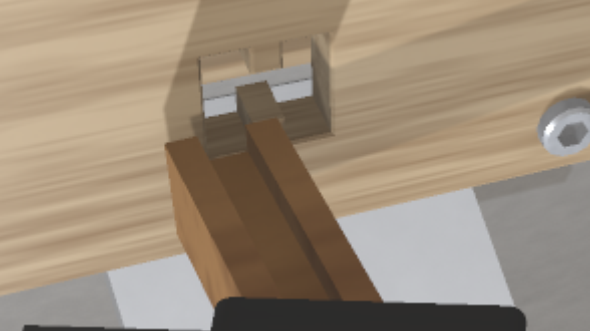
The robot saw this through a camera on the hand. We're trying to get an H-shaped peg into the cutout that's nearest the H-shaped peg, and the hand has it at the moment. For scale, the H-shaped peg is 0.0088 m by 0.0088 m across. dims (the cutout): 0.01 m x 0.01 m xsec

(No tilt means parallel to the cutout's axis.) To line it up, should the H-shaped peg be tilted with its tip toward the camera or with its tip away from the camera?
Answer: Tilt it 5° with its tip toward the camera.

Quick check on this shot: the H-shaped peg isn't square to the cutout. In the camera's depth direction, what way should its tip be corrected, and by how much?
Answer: Toward the camera, 5°

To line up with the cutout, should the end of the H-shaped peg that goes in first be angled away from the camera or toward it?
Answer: toward

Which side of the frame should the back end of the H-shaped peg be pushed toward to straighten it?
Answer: Left

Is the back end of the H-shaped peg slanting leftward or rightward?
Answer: It slants rightward.

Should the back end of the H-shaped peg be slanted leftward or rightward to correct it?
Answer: It should be slanted leftward.

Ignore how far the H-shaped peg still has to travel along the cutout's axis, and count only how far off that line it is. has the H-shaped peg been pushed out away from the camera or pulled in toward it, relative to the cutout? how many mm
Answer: pushed out away from the camera, 3.5 mm

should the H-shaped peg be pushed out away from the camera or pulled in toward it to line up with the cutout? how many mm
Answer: pulled in toward the camera, 3.5 mm

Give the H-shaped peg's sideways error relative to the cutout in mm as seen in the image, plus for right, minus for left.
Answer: -5.5 mm

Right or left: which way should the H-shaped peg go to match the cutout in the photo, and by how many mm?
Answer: Right, 5.5 mm
